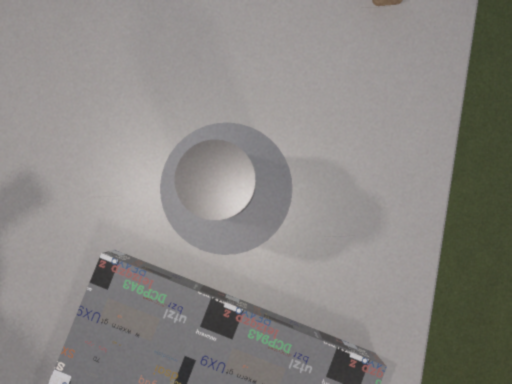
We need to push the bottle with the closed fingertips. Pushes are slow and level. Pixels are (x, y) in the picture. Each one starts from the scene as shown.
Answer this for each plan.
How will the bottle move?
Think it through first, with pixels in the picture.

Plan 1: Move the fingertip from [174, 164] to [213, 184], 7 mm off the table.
Center of mass: [232, 193]
The push is 7 mm up, and the edge of the base is 31 mm past the center of mass.
Tipping takes table friction over about 4.4, and most tables have less.
Answer: It slides along, and stays upright.

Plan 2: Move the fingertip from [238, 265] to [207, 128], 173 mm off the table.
Center of mass: [232, 193]
The push is 173 mm up, and the edge of the base is 31 mm past the center of mass.
Tipping takes table friction over about 0.2, and most tables have more.
Answer: It starts to tip over.
